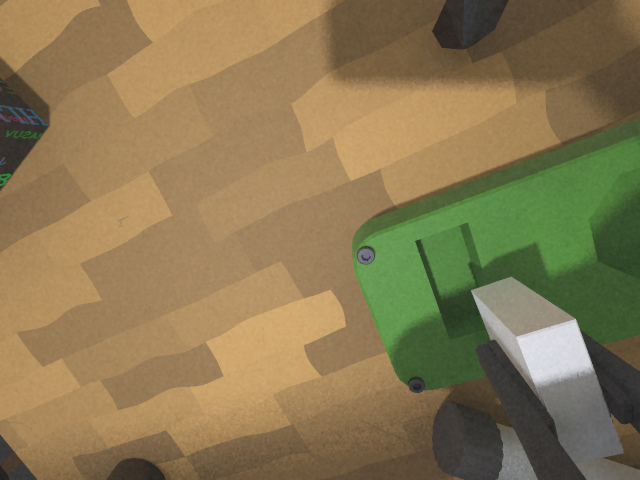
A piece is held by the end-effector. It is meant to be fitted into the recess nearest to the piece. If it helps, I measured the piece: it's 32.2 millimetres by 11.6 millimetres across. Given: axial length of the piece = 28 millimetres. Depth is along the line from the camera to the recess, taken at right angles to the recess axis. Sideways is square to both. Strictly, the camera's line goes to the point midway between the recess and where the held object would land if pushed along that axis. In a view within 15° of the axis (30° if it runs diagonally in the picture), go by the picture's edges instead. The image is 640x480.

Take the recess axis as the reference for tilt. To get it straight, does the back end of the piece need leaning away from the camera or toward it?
Away from the camera
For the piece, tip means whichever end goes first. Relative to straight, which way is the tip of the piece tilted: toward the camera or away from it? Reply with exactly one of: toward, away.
away
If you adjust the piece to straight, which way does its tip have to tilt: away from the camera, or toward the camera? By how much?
Toward the camera, 6 degrees
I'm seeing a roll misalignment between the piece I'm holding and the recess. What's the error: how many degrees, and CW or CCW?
2° CCW
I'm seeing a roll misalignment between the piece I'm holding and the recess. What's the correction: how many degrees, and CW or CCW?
2° CW
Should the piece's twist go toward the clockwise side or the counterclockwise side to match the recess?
clockwise
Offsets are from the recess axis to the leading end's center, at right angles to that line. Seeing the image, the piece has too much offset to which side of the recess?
The right
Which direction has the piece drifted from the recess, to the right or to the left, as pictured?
It has drifted to the right.
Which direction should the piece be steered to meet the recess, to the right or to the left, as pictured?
It should be steered to the left.
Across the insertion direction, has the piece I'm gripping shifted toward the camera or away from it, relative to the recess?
It has shifted away from the camera.
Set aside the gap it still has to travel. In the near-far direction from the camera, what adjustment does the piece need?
Move it nearer the camera.
